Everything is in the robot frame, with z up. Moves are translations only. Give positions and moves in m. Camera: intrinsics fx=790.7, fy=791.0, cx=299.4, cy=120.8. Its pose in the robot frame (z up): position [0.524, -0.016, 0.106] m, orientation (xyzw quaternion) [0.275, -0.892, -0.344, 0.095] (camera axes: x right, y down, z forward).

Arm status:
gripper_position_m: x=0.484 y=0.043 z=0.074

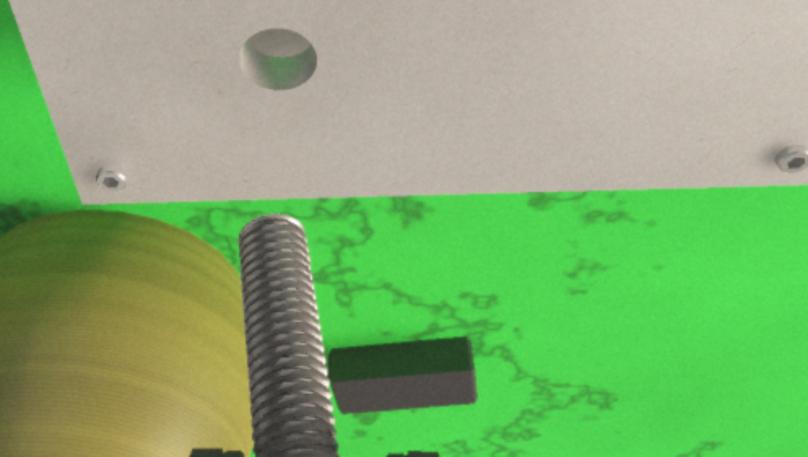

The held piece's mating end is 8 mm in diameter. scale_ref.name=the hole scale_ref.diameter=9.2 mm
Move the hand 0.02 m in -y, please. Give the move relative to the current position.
x=0.000 y=-0.020 z=0.000

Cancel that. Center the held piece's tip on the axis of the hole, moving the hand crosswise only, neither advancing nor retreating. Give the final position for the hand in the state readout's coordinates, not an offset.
x=0.491 y=0.032 z=0.074
